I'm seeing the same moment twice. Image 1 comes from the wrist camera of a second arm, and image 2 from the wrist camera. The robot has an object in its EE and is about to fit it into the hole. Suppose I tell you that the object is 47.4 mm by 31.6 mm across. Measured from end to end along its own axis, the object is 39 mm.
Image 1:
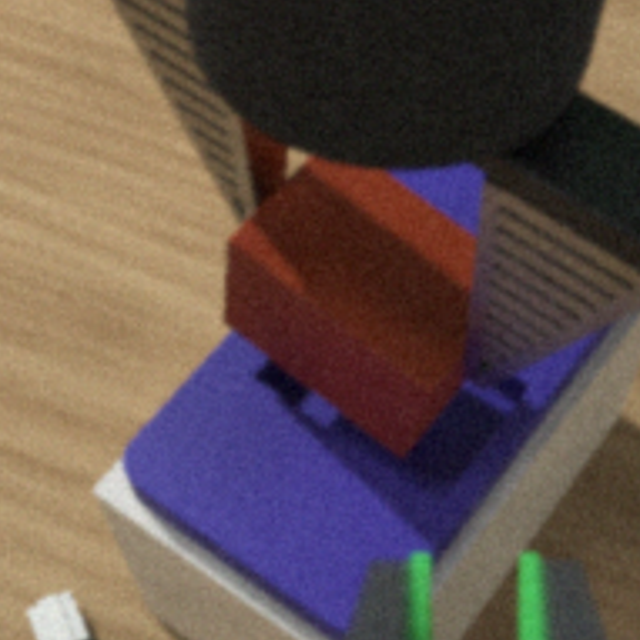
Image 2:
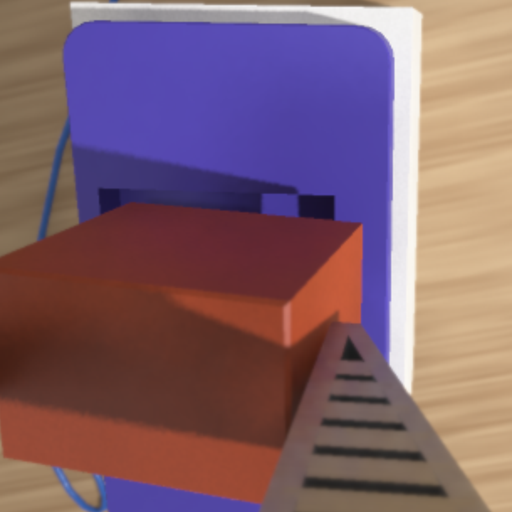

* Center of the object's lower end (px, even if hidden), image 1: (357, 338)
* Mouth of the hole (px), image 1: (391, 381)
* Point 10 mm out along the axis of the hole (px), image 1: (392, 360)
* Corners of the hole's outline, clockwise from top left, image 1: (347, 270), (530, 385), (440, 503), (252, 377)
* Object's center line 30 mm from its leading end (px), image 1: (374, 276)
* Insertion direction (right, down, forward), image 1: [-0.04, 0.49, 0.87]
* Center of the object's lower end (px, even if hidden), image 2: (246, 288)
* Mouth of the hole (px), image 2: (218, 269)
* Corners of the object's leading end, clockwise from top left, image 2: (136, 204), (360, 225), (357, 373), (144, 344)
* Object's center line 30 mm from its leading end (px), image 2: (164, 359)
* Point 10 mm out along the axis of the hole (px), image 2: (202, 287)
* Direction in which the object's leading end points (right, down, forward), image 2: [0.21, -0.22, 0.95]
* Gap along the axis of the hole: 10.4 mm
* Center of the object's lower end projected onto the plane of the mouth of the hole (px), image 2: (259, 269)
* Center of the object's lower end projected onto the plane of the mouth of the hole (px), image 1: (358, 361)
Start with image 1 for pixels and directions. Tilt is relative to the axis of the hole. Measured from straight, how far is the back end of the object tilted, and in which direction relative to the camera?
5°, toward the camera
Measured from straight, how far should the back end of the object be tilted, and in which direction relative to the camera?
5°, away from the camera
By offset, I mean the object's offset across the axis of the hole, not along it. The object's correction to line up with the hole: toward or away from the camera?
Toward
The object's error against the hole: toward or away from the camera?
Away
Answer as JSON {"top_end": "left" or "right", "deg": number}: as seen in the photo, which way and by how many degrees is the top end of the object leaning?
{"top_end": "right", "deg": 7}
